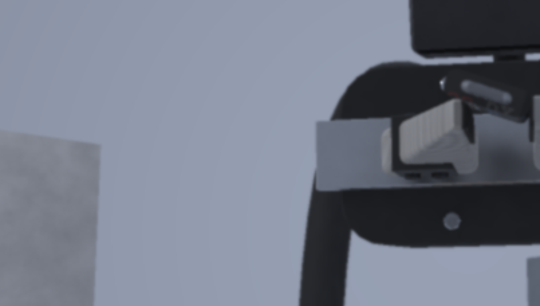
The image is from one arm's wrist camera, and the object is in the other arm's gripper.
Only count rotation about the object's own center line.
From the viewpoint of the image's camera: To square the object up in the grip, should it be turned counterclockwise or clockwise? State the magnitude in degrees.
19.8° counterclockwise
